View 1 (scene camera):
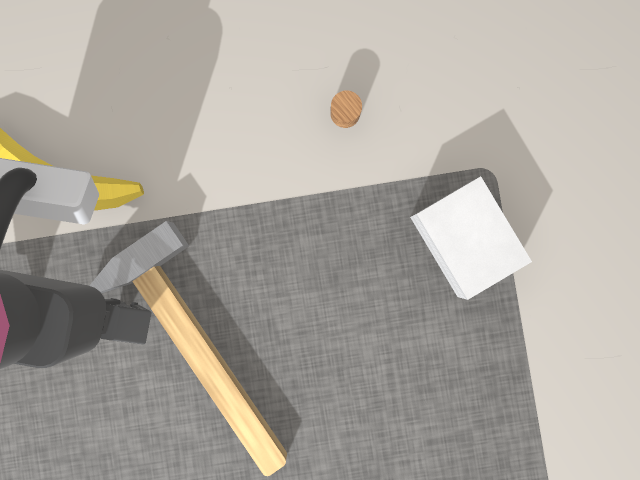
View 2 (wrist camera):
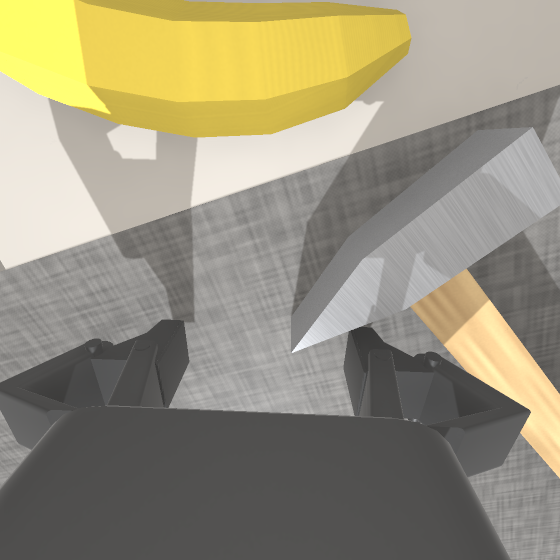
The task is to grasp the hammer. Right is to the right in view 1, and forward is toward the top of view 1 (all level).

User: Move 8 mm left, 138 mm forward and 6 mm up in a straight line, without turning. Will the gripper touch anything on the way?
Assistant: Yes
